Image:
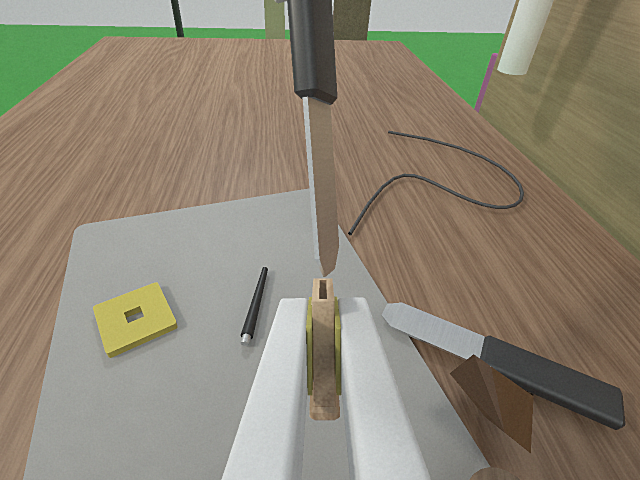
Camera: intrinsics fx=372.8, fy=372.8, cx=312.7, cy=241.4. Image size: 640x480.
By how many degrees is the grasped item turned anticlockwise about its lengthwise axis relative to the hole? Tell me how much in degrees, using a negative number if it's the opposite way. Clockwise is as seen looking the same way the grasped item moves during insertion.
-21
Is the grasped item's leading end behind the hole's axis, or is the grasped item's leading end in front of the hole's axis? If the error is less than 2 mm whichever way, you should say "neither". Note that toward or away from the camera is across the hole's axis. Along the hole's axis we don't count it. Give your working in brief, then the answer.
Tip at [329, 272], hole at [322, 288]
Gap along the axis ≈ 4.3 mm
Pushed straight in, it lands at [329, 283]
Its miss has a component of 4.7 px away from the viewer
Scale that way ≈ 0.8 px/mm
Offset = 4.7 / 0.8 = 5.9 mm
So: behind
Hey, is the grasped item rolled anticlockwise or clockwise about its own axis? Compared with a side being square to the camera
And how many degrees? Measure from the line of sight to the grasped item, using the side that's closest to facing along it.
21° clockwise
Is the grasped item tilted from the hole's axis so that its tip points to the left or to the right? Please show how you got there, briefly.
Tip at [329, 272]
50 mm back along its center line: [319, 133]
If it were straight, that would be at [327, 132]
The difference has a component of 8.0 px to the left
At about 2.89 px/mm, that's 8.0 / 2.89 = 2.8 mm
Its back end leans asin(2.8 / 50) = 3° that way, so its tip points to the right
So: right
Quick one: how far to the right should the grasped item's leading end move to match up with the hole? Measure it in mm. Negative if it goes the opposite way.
-2.4
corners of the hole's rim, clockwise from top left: [319, 280], [326, 280], [327, 298], [319, 298]
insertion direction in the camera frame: [0.02, 0.98, 0.17]
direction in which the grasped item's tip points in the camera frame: [0.07, 0.98, 0.19]
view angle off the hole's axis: 73°
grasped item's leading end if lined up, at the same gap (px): [322, 277]
